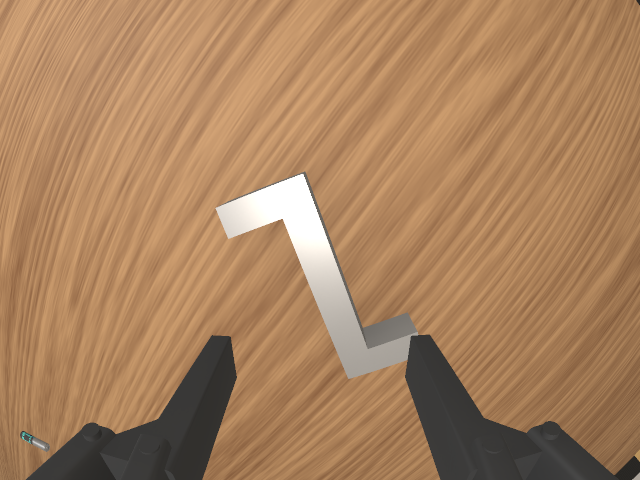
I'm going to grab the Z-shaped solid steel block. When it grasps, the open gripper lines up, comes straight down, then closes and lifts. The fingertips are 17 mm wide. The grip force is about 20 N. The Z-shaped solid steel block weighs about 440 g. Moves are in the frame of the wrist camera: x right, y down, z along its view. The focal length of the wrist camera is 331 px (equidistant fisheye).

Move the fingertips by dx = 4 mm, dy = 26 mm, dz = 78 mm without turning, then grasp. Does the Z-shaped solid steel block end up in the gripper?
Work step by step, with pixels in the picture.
Open fingertips: (277, 354) and (378, 353)
Their height above the table: 9 mm
Way in: a finger hits the Z-shaped solid steel block at (383, 353).
Answer: No

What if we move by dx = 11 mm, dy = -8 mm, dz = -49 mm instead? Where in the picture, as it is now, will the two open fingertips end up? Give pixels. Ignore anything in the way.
(224, 409) and (520, 392)

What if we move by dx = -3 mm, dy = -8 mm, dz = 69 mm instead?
(260, 299) and (368, 299)

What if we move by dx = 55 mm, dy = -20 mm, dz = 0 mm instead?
(404, 300) and (546, 291)
